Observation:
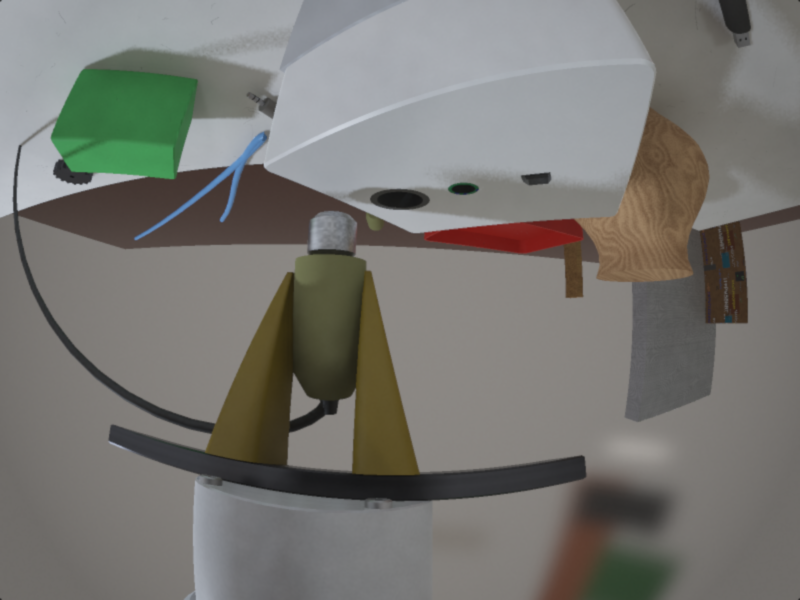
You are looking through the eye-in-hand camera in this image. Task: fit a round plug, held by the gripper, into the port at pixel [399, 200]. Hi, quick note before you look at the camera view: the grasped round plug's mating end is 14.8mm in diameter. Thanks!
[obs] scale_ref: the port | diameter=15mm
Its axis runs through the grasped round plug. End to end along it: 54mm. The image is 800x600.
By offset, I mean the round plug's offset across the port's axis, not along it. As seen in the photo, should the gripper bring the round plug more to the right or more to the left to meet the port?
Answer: It should bring it more to the right.
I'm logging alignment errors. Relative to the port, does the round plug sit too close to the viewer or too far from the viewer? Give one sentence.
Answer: It sits too close to the viewer.
